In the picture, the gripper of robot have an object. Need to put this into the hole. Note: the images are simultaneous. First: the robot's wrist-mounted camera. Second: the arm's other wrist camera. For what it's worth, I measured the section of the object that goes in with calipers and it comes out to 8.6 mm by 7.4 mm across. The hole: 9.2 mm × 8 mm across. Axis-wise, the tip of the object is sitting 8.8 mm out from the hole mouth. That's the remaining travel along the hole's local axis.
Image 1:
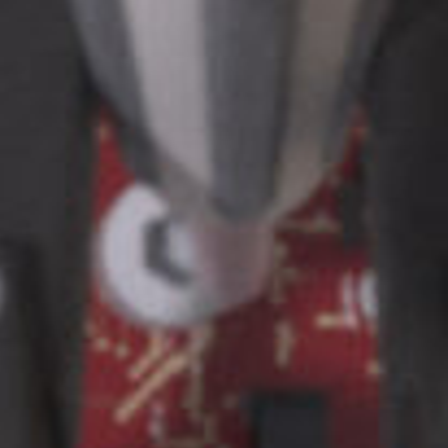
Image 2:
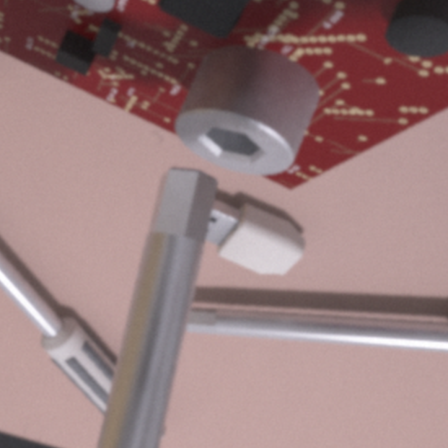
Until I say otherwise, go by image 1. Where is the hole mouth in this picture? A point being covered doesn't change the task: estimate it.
(179, 247)
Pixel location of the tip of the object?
(230, 274)
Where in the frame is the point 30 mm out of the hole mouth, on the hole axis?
(225, 213)
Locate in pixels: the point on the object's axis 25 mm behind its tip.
(230, 238)
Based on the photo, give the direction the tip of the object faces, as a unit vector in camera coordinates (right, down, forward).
[0.00, 0.30, 0.95]
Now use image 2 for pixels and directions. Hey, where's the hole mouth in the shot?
(231, 145)
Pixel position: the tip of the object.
(190, 175)
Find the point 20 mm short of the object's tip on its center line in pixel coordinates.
(160, 307)
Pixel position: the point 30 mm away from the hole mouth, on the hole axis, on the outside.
(154, 320)
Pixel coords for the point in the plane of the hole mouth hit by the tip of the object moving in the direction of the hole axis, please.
(213, 123)
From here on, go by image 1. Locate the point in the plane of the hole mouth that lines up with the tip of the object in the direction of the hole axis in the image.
(216, 281)
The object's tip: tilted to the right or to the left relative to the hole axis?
Right
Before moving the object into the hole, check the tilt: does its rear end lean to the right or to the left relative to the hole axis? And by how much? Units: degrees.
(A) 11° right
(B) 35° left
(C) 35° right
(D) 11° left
D
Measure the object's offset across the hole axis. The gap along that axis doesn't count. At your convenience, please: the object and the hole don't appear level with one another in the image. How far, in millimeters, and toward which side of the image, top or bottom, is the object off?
Toward the bottom, 4.1 mm
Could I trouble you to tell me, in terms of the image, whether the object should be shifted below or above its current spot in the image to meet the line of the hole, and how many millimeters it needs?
Above, 4.1 mm
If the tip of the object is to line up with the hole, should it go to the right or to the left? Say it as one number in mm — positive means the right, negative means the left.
-4.7
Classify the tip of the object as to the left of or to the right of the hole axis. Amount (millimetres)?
Right, 4.7 mm
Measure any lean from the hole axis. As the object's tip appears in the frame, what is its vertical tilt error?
Tip tilted down
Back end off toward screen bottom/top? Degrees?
Toward screen top, 2°
